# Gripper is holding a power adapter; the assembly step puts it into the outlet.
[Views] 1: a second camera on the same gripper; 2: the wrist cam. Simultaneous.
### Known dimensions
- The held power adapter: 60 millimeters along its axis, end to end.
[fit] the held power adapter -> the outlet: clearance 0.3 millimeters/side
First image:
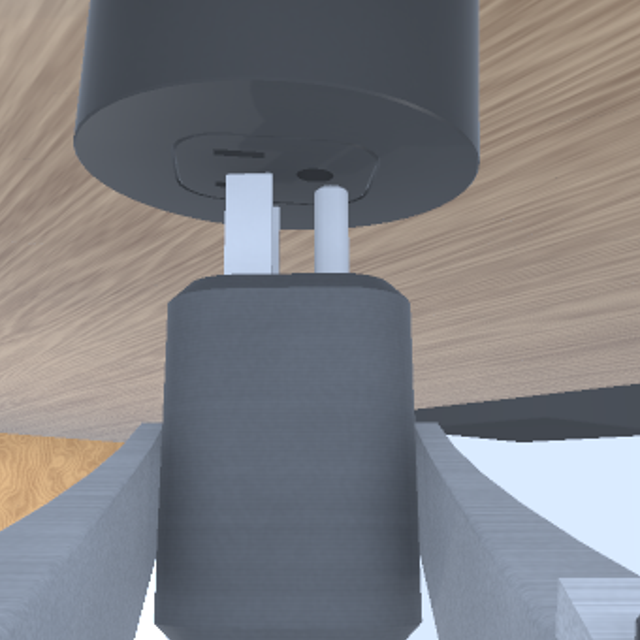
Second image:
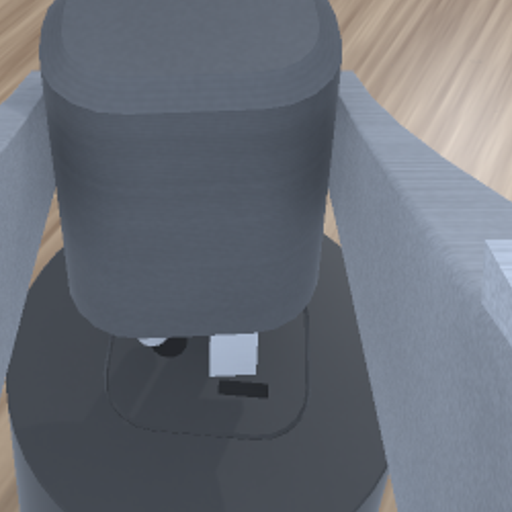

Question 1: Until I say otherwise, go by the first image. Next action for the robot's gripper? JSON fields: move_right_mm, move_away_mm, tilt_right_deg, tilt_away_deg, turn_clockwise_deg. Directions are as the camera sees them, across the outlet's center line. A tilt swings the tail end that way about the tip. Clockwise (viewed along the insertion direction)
{"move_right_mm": -2.4, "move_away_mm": -0.3, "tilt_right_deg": -3, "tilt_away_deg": 2, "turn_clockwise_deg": 7}
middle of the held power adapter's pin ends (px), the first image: (290, 190)
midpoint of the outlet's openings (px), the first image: (274, 172)
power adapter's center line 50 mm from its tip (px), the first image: (288, 557)
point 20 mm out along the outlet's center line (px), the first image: (266, 308)
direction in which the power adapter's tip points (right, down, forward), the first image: [0.00, -0.95, 0.30]
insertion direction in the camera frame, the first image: [0.05, -0.96, 0.26]
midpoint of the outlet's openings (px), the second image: (209, 343)
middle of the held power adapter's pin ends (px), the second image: (193, 330)
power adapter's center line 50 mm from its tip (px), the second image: (190, 81)
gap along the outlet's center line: 2.5 mm
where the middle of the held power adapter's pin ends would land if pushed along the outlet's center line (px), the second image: (193, 340)
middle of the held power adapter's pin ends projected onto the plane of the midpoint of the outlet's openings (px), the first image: (290, 174)
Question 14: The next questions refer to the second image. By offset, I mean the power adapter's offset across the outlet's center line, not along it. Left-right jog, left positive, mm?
-2.4 mm
